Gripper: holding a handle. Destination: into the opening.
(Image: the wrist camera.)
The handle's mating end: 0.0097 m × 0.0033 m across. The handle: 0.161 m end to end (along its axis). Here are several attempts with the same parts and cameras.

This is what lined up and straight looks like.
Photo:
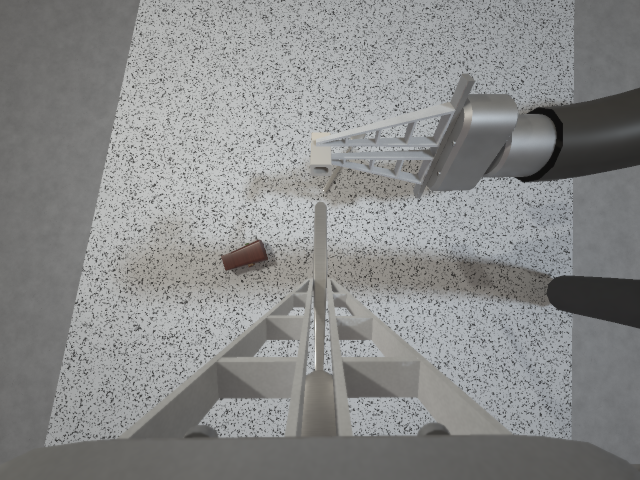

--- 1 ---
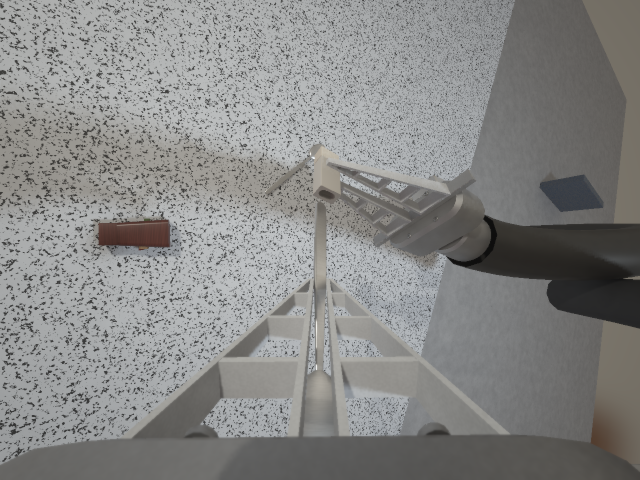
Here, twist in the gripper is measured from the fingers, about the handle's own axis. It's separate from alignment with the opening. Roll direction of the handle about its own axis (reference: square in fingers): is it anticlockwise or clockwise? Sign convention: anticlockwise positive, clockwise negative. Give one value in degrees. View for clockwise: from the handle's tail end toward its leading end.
-31
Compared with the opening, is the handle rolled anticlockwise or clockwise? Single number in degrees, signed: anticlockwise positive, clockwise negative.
1
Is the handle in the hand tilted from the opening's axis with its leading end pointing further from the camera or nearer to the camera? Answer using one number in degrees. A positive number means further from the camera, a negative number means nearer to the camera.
0

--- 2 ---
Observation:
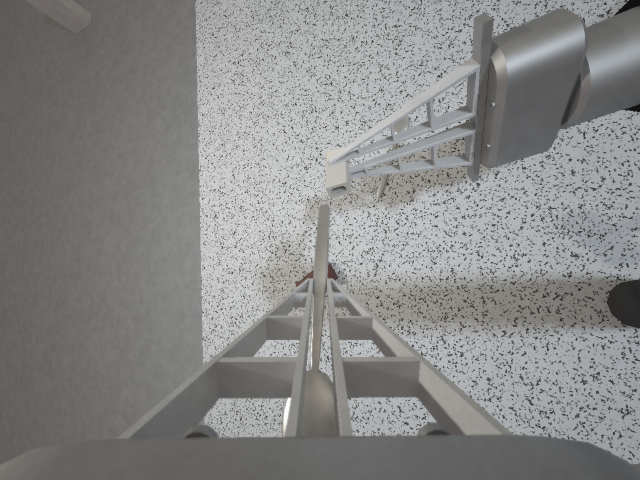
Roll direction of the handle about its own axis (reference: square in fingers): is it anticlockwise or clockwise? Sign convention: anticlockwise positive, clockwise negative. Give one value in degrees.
6
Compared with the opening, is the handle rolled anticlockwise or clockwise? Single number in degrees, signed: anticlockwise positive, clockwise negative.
-18
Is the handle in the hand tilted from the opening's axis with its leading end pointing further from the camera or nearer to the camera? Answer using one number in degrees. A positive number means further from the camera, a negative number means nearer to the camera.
1

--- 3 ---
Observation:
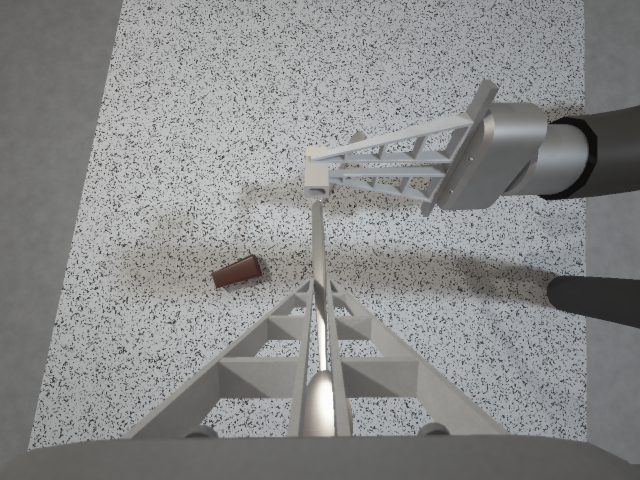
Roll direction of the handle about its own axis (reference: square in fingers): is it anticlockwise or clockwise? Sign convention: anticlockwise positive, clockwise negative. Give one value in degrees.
28
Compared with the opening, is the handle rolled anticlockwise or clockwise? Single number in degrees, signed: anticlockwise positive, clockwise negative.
28
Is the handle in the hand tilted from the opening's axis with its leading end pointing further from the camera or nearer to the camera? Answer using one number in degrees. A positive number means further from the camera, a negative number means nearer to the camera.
0

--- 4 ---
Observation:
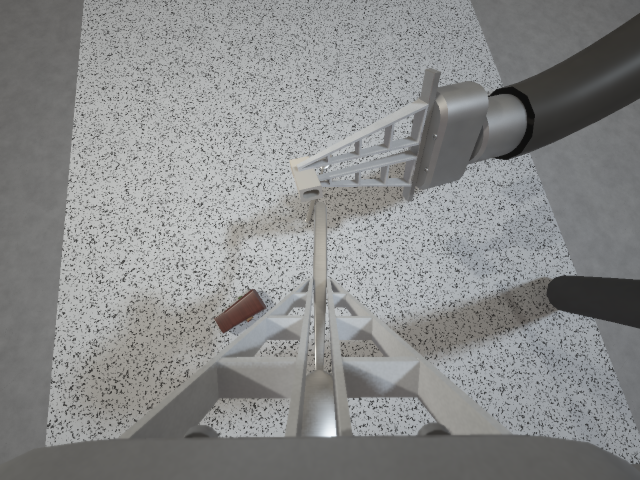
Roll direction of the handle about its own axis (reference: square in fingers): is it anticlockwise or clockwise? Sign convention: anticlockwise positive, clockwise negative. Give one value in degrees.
-8
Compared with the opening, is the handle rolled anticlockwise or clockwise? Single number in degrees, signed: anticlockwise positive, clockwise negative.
-13
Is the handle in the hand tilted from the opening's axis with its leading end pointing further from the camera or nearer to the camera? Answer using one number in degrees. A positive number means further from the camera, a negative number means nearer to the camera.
-4

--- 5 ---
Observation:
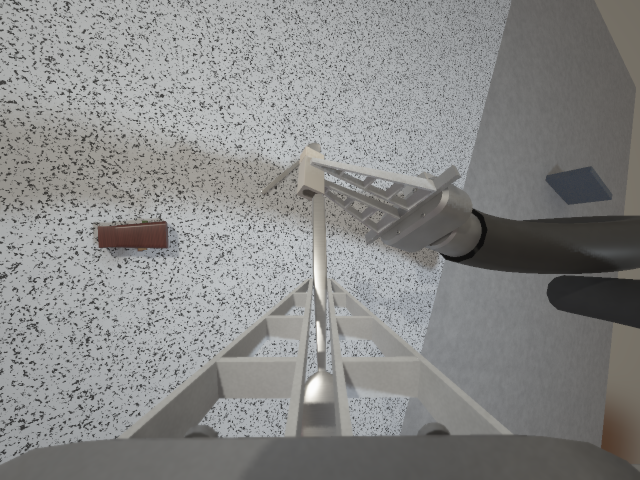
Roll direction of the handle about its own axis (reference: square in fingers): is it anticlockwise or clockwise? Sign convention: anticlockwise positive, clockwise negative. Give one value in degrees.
0
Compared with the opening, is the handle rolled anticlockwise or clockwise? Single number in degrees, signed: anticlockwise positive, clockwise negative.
30
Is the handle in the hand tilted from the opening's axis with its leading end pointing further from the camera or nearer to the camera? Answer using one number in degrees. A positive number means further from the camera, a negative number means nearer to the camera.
-8

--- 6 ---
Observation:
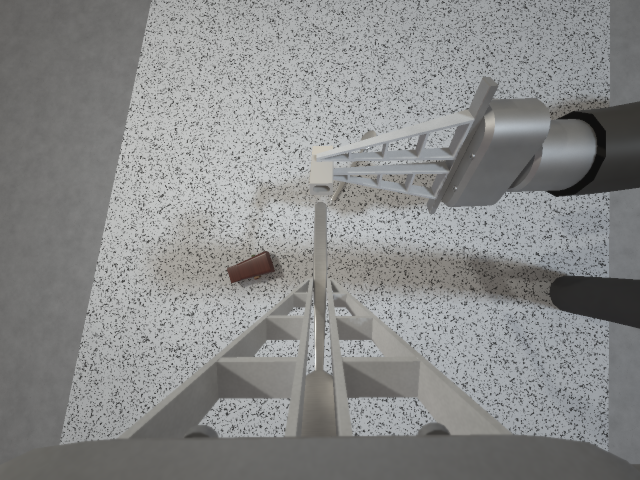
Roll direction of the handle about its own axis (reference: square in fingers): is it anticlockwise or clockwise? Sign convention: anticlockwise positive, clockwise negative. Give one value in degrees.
-4
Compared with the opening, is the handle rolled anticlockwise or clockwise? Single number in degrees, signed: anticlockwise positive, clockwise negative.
-6
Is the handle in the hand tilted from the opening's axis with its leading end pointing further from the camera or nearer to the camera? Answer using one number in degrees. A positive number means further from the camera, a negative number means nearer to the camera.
0
